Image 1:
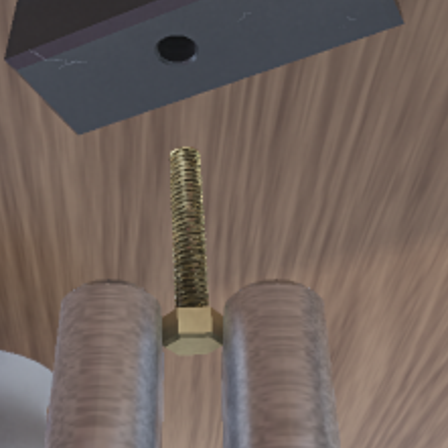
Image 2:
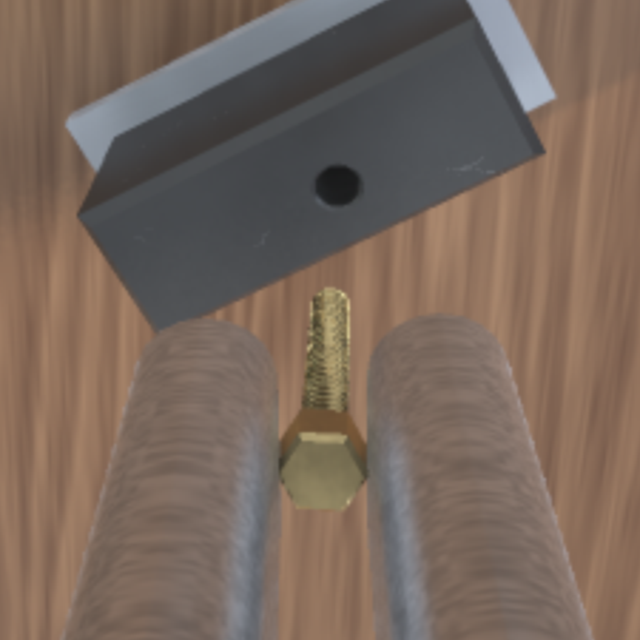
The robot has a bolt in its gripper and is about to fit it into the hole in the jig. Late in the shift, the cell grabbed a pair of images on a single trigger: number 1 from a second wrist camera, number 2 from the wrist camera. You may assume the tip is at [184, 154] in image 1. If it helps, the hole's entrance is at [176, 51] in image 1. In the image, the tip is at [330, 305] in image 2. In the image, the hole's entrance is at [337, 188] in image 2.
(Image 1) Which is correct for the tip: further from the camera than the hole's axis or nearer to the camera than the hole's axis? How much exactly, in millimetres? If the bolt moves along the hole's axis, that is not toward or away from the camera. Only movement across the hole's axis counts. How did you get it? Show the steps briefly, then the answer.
Image 1: tip at [184, 154], hole at [176, 51]
Image 2: tip at [330, 305], hole at [337, 188]
Let g be the gap along the axis, d the offset away from image 1's camera, and s the offset to the right in image 1
s ≈ 1.3 mm
In image 1 it looks 12.9 mm out along the axis: 0.71 g + 0.7 d - 0.01 s = 12.9
In image 2 it looks 11.4 mm out along the axis: 0.49 g - 0.87 d - 0.05 s = 11.4
Solving: g = 20.0 mm, d = -1.9 mm
So: Nearer, 1.9 mm
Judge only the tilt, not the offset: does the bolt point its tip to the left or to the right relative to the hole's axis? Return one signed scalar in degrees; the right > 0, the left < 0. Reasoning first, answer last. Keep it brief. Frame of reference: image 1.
Tip at [184, 154]
20 mm back along its center line: [192, 309]
If it were straight, that would be at [183, 300]
The difference has a component of 8.9 px to the right
At about 9.05 px/mm, that's 8.9 / 9.05 = 1.0 mm
Its back end leans asin(1.0 / 20) = 3° that way, so its tip points to the left
So: -3
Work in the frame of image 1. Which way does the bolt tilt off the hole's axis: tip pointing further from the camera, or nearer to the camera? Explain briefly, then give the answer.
If it were straight, the bolt would be seen about 52° from end-on
It's seen about 59° from end-on
Its back end leans 59 - 52 = 7° further from the camera, so its tip points nearer to the camera
So: Nearer
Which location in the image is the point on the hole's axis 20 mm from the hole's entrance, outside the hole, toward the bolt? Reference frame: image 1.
[174, 163]
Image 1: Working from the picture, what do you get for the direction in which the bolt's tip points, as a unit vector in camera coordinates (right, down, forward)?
[-0.05, -0.79, 0.61]
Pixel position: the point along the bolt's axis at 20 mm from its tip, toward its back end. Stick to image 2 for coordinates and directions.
[323, 438]
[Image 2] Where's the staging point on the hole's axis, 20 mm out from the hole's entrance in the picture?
[343, 288]
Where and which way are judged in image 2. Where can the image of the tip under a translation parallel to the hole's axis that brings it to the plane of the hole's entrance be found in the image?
[327, 202]
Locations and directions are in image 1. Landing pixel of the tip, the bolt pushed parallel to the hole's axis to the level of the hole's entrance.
[185, 41]
